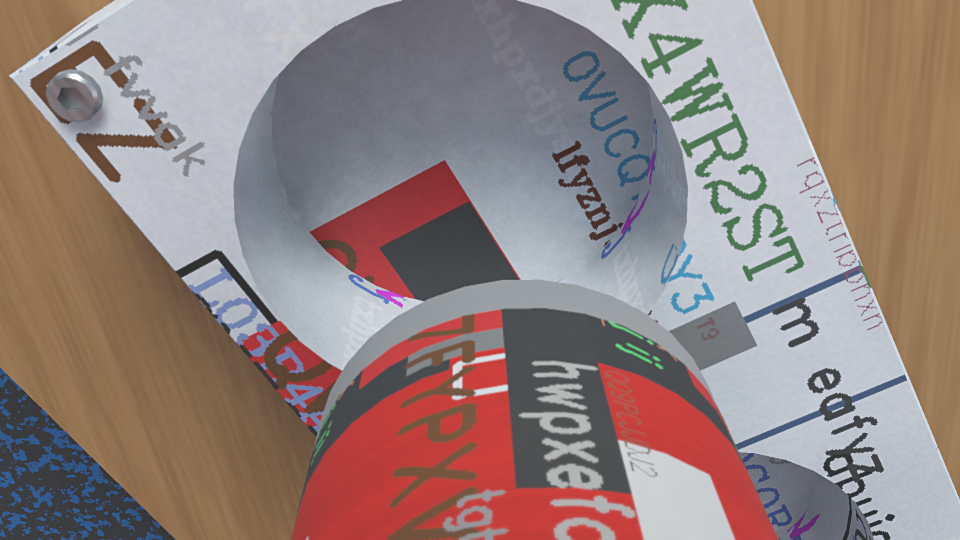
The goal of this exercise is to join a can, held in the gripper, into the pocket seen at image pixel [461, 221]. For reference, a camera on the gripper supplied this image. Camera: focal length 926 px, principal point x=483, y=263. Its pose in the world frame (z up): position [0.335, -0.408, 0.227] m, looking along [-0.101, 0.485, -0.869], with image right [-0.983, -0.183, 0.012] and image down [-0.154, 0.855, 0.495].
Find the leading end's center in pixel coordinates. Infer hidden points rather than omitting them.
x=518, y=451

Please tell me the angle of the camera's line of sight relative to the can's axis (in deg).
36

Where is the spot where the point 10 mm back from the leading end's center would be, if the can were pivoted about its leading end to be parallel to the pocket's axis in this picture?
x=521, y=507

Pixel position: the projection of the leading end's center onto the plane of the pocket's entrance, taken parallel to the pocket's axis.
x=514, y=395

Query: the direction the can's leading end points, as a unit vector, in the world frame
[-0.01, 0.09, -1.00]

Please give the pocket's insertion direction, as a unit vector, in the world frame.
[0.00, 0.00, -1.00]

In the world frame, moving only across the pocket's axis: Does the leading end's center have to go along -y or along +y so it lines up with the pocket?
-y

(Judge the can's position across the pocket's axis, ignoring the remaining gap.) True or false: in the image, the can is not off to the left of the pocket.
True

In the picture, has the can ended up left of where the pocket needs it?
No

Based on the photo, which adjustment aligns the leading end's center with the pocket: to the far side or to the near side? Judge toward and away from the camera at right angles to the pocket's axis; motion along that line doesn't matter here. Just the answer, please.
Near side

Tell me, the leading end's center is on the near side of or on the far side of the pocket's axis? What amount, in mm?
27.5 mm to the far side

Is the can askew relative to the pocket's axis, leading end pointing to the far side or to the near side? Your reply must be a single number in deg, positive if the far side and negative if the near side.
5

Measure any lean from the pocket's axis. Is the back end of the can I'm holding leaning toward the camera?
Yes.
